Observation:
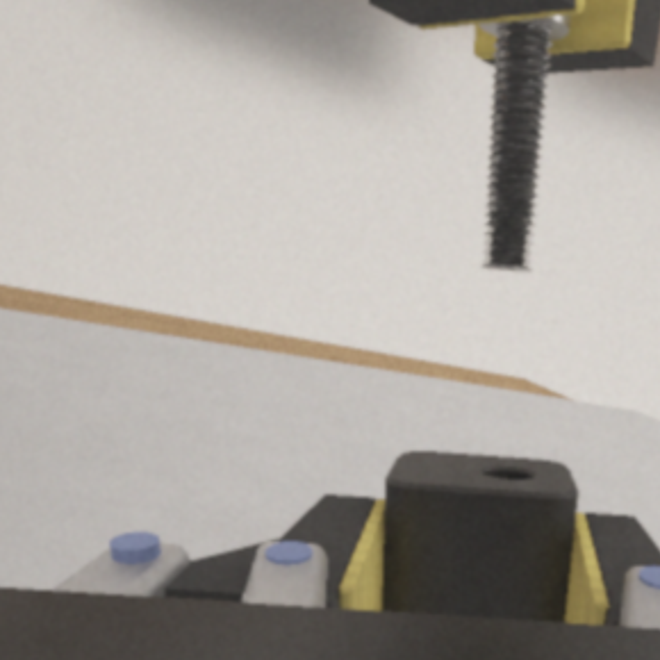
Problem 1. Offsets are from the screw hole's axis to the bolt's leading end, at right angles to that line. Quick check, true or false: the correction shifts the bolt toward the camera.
False
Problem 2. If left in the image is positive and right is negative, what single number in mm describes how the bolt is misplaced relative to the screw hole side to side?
+2 mm
